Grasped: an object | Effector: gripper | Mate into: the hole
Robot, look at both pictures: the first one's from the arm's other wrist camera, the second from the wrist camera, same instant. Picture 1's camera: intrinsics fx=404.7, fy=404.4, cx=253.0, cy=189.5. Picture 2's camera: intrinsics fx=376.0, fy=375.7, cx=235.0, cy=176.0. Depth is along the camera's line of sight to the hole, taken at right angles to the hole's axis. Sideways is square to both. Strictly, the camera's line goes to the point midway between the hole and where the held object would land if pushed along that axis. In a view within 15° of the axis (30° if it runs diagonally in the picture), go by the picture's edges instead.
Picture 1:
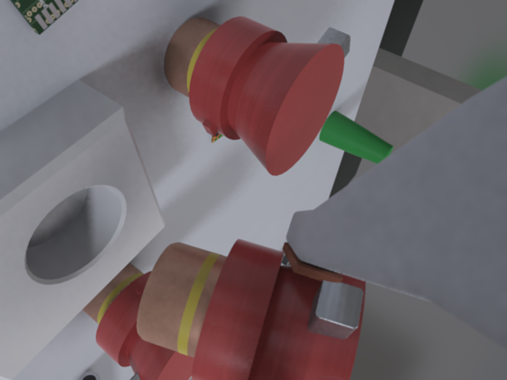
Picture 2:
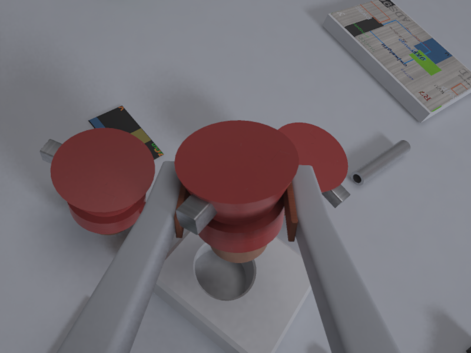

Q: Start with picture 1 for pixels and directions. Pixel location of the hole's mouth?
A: [81, 235]

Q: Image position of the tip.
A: [159, 288]

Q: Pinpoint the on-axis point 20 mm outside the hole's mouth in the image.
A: [130, 275]

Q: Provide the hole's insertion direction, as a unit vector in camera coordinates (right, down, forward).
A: [-0.80, -0.49, 0.34]

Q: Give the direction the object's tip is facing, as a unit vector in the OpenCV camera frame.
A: [-0.96, -0.27, 0.13]

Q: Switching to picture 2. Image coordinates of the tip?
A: [238, 238]

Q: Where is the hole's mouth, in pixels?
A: [225, 267]

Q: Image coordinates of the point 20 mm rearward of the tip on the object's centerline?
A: [237, 209]

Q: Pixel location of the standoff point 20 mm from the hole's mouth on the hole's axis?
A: [234, 254]

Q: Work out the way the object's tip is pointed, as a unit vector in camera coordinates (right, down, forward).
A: [0.02, 0.71, 0.71]

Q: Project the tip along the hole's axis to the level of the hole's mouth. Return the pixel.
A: [226, 257]

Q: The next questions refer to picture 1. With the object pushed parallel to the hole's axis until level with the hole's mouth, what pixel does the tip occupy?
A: [93, 235]

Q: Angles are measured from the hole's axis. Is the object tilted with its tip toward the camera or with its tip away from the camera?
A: It's tilted 6.2° with its tip toward the camera.

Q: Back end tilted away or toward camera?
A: away

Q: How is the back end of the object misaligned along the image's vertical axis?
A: Tilted up

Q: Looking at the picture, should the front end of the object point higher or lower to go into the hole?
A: higher

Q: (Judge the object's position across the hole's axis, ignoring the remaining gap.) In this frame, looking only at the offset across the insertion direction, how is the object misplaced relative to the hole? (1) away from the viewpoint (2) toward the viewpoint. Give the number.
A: 1

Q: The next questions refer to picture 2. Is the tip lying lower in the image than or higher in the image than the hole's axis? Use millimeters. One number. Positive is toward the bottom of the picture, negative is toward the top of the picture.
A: -5
